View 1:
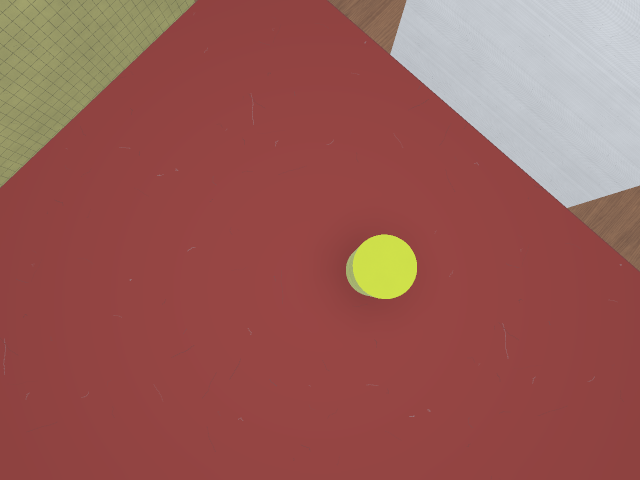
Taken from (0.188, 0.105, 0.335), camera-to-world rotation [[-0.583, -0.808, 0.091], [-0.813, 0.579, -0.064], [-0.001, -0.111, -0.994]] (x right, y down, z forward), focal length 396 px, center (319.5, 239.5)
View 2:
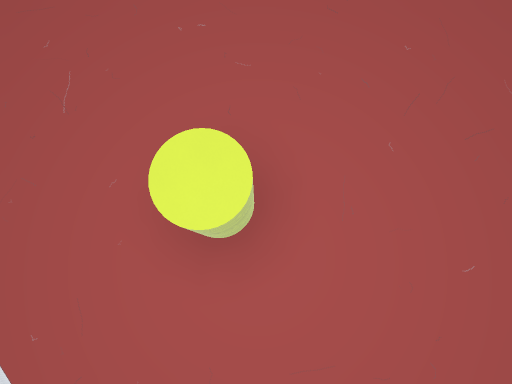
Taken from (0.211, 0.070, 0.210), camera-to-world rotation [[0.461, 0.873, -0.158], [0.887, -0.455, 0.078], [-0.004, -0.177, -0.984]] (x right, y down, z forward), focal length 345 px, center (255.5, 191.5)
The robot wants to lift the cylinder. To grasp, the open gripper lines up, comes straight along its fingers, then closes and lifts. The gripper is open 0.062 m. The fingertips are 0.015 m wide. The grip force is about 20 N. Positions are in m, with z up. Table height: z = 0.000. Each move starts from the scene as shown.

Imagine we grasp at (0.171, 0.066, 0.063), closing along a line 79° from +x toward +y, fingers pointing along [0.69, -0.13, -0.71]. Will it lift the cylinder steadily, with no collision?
Yes.

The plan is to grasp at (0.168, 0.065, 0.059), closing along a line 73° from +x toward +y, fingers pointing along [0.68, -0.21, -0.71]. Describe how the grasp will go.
It's held firmly, and lifts cleanly.

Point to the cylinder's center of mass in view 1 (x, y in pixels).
(377, 268)

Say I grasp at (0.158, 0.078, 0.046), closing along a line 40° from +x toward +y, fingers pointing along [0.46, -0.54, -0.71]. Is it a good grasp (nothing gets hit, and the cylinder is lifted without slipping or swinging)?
No

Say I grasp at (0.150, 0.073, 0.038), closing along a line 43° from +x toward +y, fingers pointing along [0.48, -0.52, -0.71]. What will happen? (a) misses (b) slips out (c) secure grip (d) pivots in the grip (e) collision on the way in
b

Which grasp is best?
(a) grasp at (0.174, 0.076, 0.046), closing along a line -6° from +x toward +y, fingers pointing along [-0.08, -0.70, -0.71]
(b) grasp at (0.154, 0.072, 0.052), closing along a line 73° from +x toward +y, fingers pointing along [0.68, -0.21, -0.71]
(a)
